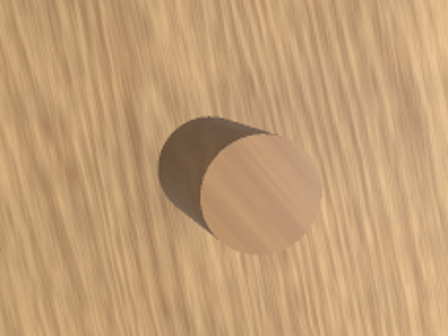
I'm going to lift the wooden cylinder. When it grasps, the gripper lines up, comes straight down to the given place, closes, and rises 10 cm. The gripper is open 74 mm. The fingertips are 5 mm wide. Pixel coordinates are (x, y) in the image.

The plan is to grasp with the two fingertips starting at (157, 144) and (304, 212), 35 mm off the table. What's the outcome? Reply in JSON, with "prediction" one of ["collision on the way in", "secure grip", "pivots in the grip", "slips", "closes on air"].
{"prediction": "secure grip"}
